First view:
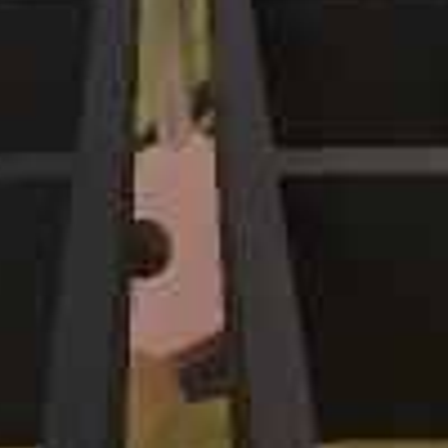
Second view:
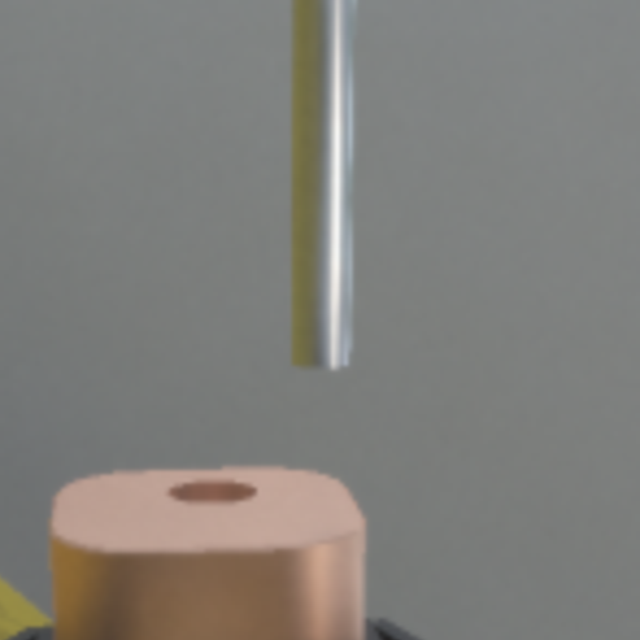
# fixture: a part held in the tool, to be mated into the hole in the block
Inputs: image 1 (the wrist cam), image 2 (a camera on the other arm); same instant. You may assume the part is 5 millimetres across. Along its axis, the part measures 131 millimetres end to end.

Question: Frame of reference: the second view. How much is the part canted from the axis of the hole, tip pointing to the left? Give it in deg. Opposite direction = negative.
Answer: 0.0
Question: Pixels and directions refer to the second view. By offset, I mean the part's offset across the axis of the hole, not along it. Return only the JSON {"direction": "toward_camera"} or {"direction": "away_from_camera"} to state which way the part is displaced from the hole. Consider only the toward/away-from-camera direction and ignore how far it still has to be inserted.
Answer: {"direction": "toward_camera"}
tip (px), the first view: (174, 133)
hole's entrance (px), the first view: (143, 248)
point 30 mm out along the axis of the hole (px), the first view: (138, 187)
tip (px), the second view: (319, 363)
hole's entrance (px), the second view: (212, 491)
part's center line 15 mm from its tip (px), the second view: (321, 182)
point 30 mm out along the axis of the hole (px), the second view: (207, 165)
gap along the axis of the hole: 14 mm
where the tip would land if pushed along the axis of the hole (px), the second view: (318, 517)
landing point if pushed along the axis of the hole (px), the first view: (175, 163)
